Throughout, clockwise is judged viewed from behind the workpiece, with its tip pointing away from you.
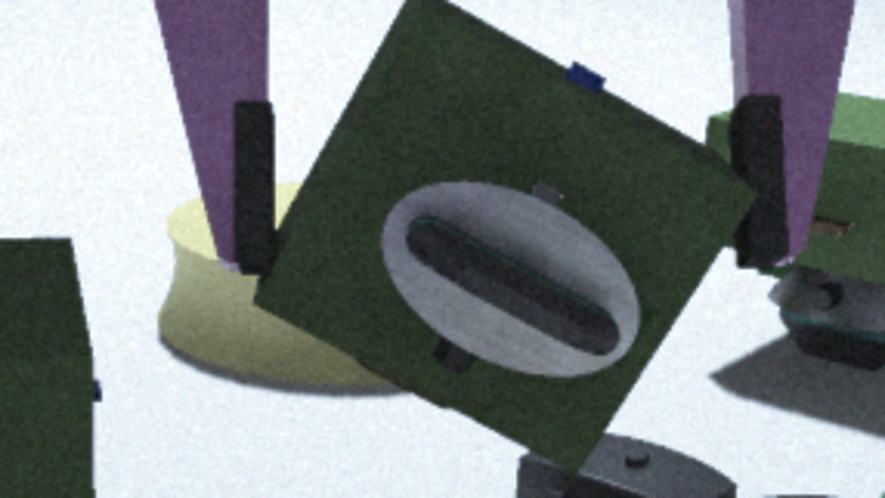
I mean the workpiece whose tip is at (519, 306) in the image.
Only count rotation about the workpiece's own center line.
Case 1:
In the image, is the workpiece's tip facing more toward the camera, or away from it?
toward

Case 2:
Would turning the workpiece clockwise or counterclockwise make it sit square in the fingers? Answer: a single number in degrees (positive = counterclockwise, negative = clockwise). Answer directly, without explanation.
-30

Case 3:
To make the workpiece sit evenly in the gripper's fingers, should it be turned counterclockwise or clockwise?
clockwise
